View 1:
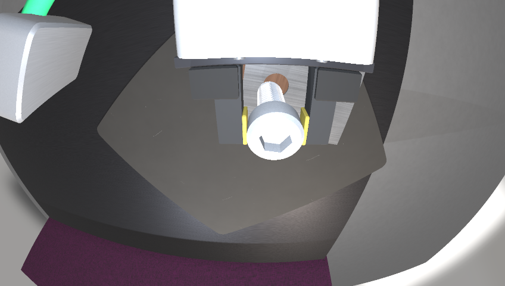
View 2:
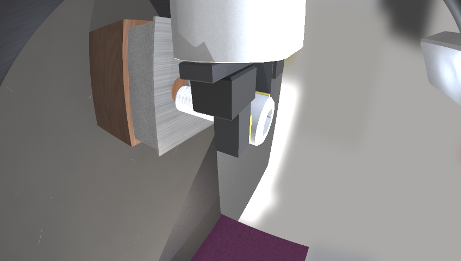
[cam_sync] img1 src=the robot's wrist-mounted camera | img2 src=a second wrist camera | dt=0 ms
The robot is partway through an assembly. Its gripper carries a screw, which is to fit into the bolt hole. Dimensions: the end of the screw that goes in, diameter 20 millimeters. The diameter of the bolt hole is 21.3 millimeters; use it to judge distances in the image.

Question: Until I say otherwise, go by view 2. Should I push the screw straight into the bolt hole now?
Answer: No. Move the screw 6 mm toward the top of the picture and 3 mm away from the viewer. Then push it straight in.
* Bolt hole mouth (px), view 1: [276, 85]
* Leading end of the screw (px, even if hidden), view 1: [269, 92]
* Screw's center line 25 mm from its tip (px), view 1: [271, 106]
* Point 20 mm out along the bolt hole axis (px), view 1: [278, 94]
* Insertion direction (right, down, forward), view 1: [0.03, -0.56, 0.82]
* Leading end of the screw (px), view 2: [182, 98]
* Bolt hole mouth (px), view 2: [180, 89]
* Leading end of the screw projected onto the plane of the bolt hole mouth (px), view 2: [176, 96]
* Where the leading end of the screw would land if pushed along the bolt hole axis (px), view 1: [269, 89]

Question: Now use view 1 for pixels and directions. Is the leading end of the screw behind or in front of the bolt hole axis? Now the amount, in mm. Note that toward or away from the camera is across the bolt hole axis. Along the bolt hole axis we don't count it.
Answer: 2 mm behind

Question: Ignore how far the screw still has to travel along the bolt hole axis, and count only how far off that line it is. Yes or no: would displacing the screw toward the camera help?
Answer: Yes
